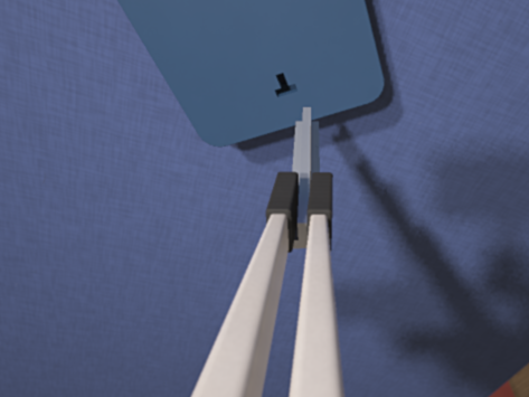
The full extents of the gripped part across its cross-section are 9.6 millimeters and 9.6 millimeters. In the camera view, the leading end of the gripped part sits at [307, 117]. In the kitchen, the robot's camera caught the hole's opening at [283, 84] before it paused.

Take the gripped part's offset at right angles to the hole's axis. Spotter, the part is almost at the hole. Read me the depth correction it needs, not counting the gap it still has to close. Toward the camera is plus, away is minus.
+3.3 mm
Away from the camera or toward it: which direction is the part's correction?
Toward the camera.
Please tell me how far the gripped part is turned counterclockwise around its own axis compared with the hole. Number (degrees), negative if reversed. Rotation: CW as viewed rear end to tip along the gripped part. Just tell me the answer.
-18
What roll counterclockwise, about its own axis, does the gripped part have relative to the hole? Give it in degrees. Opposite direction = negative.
-18
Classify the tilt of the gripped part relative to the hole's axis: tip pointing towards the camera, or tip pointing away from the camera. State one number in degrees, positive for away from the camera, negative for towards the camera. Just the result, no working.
0
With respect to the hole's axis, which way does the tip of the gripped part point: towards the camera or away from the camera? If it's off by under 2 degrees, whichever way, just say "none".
none
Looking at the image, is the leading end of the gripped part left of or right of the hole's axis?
Right
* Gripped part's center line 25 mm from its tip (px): [306, 148]
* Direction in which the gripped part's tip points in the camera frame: [-0.07, -0.62, 0.78]
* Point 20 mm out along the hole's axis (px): [280, 102]
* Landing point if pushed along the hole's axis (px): [308, 94]
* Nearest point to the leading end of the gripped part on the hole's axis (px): [279, 106]
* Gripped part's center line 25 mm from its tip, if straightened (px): [306, 147]
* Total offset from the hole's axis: 12.1 mm
